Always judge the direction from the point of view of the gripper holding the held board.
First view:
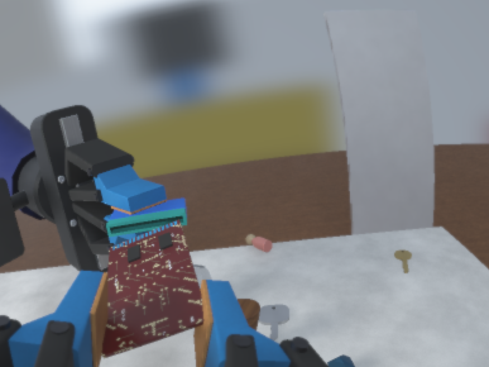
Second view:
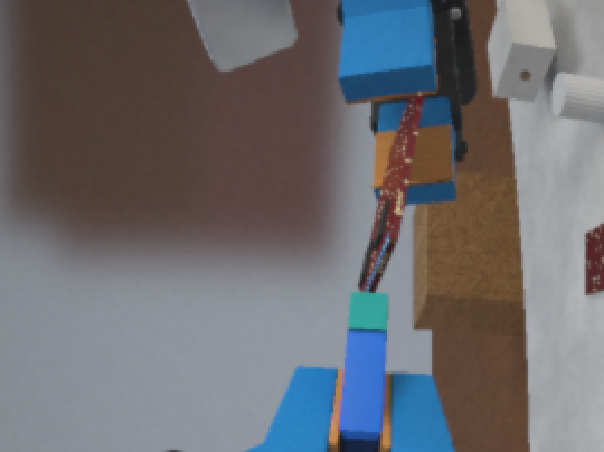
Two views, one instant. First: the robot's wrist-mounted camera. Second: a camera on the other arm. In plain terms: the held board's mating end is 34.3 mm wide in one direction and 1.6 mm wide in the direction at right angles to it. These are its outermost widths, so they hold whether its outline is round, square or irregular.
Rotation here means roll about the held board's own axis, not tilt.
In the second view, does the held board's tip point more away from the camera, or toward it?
Toward
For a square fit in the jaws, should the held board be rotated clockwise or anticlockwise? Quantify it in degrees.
Clockwise, 26 degrees
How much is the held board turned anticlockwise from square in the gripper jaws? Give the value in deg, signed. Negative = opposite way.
26
